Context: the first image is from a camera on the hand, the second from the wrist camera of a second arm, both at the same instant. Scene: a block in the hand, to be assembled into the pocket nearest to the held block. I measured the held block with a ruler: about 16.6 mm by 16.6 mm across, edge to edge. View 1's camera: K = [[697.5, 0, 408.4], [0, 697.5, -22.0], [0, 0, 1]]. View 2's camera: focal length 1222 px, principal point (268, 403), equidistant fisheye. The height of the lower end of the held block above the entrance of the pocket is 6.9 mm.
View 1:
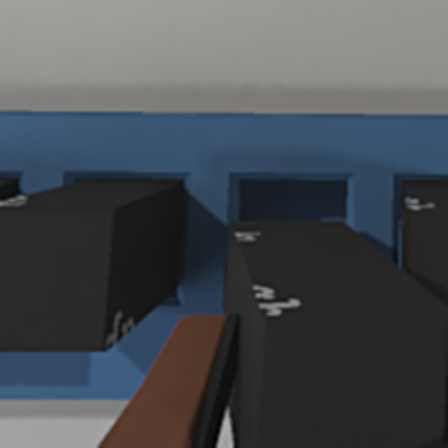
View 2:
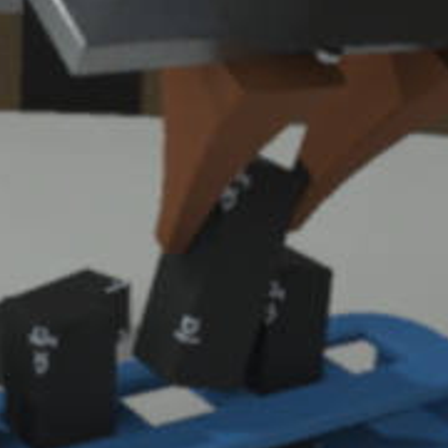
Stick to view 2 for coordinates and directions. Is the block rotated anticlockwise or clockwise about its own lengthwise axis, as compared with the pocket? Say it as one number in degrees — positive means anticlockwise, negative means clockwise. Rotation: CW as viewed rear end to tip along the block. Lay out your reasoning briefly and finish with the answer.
Across its tip, its midline runs from (149, 370) to (215, 376)
Matched to the pocket, that would run from (150, 371) to (215, 376)
So it's rolled about 2° clockwise
So: -2
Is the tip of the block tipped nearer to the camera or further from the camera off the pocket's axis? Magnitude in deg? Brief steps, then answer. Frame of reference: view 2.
If it were straight, the block would be seen about 64° from end-on
It's seen about 73° from end-on
Its rear end leans 73 - 64 = 9° further from the camera, so its tip points nearer to the camera
So: nearer, 9 degrees
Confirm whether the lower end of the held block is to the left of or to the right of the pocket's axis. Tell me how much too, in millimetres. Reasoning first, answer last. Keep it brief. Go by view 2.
Tip at (183, 373), pocket at (169, 395)
Gap along the axis ≈ 6.9 mm
Pushed straight in, it lands at (181, 403)
Its miss has a component of 12.6 px to the right
Scale that way ≈ 4.77 px/mm
Offset = 12.6 / 4.77 = 2.6 mm
So: right, 2.6 mm
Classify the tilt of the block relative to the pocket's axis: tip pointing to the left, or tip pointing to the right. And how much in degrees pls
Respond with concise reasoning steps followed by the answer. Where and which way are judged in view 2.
Tip at (183, 373)
30 mm back along its center line: (225, 236)
If it were straight, that would be at (190, 236)
The difference has a component of 35.5 px to the right
At about 5.06 px/mm, that's 35.5 / 5.06 = 7.0 mm
Its rear end leans asin(7.0 / 30) = 13° that way, so its tip points to the left
So: left, 13 degrees
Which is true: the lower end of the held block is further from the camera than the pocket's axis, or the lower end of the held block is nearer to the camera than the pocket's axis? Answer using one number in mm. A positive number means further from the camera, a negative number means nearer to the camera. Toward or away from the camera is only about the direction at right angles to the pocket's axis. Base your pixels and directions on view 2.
-3.6
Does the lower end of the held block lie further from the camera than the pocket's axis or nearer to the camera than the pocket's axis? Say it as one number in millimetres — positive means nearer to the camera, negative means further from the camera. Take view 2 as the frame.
3.6
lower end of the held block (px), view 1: (283, 279)
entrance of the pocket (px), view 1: (289, 238)
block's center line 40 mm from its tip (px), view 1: (338, 387)
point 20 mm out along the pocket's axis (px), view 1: (267, 268)
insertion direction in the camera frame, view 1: [-0.02, 0.17, 0.98]
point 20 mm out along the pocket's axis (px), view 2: (173, 307)
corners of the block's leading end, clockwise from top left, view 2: (130, 355), (195, 361), (237, 392), (170, 387)
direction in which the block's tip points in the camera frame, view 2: [-0.30, 0.91, 0.29]
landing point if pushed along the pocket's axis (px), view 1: (290, 268)
